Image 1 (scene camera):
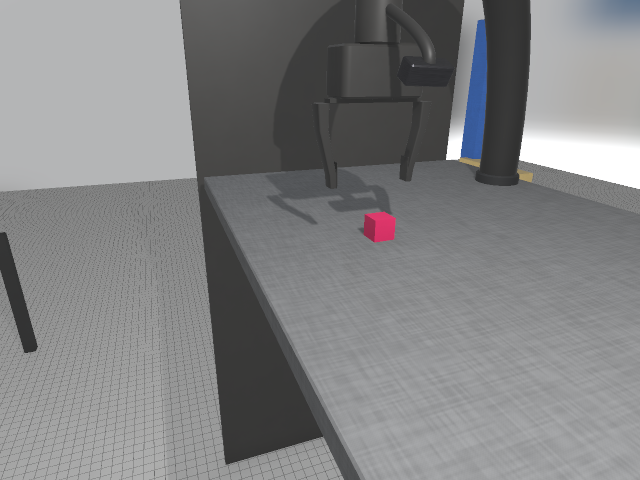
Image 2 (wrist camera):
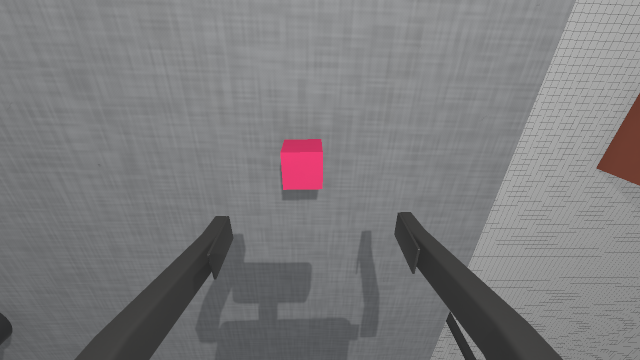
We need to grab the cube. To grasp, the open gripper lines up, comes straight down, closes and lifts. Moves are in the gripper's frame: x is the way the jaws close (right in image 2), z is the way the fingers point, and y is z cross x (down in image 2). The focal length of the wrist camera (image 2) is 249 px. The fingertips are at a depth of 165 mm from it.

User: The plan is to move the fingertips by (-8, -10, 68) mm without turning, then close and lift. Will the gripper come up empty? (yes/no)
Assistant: no
